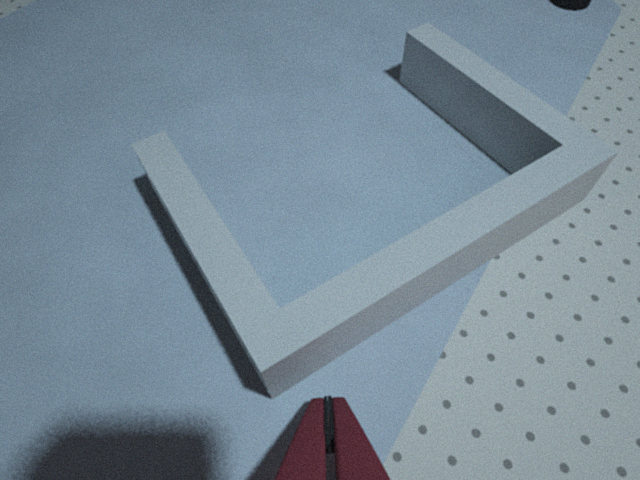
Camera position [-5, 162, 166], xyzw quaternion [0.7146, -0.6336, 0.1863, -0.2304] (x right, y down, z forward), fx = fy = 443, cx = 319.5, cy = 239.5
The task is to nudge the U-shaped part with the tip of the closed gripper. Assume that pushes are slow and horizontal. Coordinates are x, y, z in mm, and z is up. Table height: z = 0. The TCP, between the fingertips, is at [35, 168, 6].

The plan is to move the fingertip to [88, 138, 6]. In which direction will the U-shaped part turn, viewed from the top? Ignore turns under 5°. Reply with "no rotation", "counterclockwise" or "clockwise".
no rotation

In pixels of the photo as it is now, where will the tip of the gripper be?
[417, 282]
